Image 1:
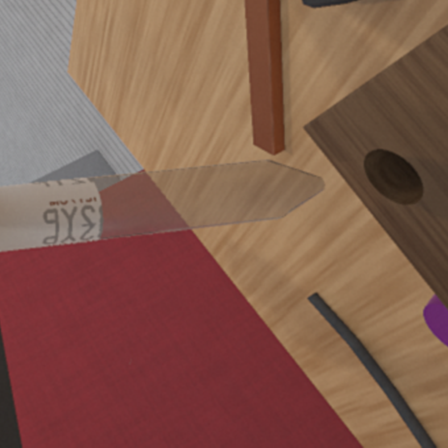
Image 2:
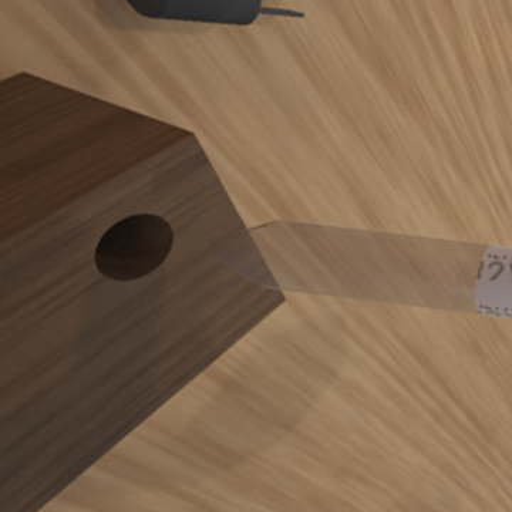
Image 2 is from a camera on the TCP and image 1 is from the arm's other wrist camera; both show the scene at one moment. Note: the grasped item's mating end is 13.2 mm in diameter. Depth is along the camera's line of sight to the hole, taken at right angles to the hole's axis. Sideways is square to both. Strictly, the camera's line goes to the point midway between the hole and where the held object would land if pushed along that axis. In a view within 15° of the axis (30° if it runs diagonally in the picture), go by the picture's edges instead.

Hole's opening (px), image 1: (392, 177)
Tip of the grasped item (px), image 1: (319, 183)
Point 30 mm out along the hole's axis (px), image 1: (288, 236)
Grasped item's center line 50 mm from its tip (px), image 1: (109, 206)
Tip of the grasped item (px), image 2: (214, 246)
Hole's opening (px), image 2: (135, 247)
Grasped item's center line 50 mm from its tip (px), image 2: (466, 276)
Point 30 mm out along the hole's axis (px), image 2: (241, 296)
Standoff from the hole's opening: 15 mm
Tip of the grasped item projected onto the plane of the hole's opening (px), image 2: (163, 224)
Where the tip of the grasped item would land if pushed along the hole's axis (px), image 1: (370, 155)
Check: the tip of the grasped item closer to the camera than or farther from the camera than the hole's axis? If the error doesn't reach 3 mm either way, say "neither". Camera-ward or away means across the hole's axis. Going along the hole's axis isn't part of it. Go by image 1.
neither
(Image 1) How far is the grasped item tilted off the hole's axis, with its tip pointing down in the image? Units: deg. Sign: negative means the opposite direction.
19
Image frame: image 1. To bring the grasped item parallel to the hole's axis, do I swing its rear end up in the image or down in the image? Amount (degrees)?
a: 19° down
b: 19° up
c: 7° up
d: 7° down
a
